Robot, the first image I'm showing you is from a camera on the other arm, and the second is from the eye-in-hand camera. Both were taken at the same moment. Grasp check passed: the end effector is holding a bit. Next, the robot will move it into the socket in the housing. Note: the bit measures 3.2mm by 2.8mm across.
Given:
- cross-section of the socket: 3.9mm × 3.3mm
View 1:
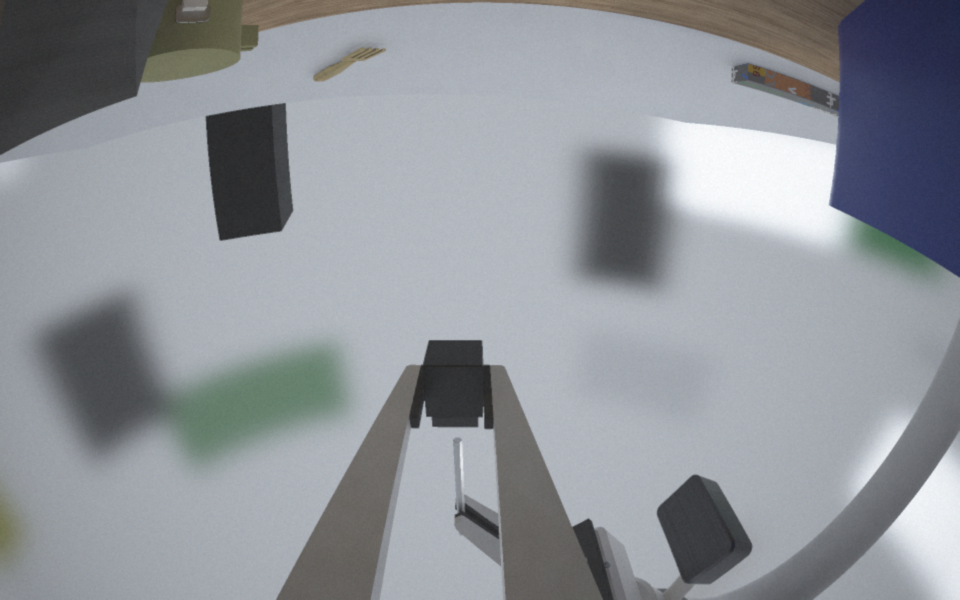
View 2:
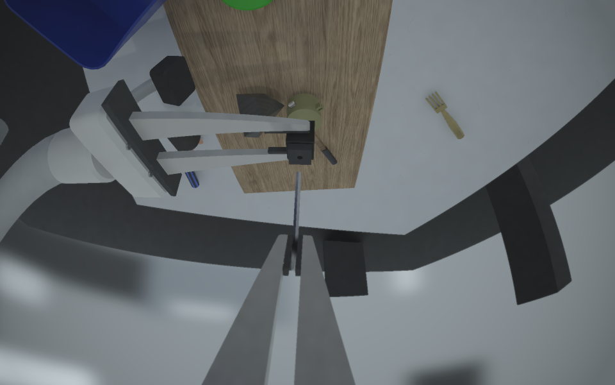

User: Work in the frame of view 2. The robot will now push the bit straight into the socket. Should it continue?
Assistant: Yes. It's lined up and straight, so push it straight in.
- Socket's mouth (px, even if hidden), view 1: (456, 414)
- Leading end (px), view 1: (457, 439)
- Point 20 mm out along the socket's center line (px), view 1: (457, 457)
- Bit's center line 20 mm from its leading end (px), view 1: (459, 478)
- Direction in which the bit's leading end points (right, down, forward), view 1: [0.00, -0.94, -0.35]
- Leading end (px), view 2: (298, 172)
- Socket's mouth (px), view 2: (299, 157)
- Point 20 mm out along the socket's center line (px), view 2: (298, 185)
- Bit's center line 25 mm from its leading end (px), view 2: (296, 211)
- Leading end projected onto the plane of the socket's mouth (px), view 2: (299, 157)
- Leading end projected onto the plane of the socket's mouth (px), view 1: (456, 414)
